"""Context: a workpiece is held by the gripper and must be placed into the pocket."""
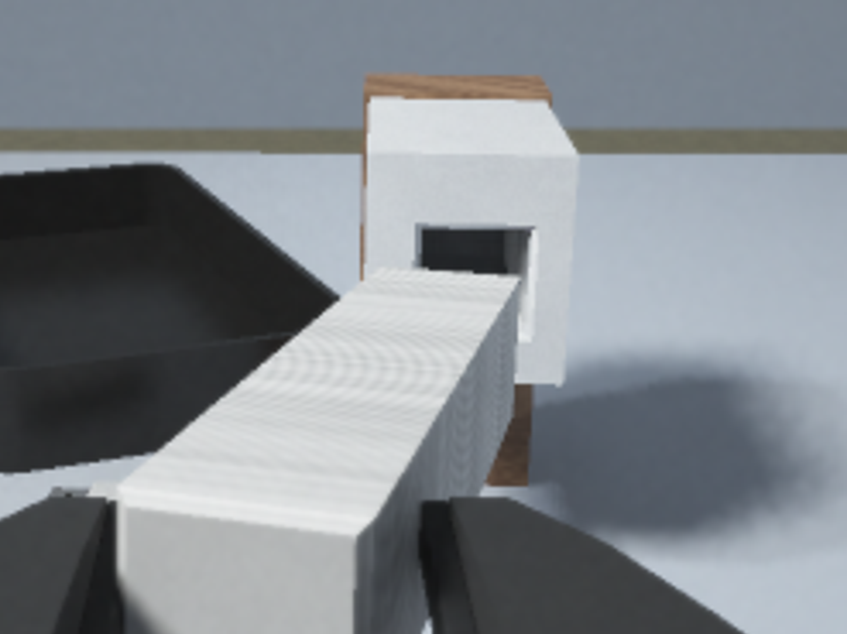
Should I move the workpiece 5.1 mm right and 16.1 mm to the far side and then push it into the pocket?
No. Tilt the workpiece's back end 10° right and 9° to the far side, pivoting on its tip. Then make that move, and guide it straight in.
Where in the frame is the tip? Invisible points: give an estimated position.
(447, 338)
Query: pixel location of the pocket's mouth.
(474, 282)
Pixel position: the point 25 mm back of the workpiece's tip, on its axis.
(409, 391)
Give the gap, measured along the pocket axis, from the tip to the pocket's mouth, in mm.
67.1
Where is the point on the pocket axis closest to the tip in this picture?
(508, 451)
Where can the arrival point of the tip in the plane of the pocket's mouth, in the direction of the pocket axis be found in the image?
(429, 198)
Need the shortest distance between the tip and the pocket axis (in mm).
16.9
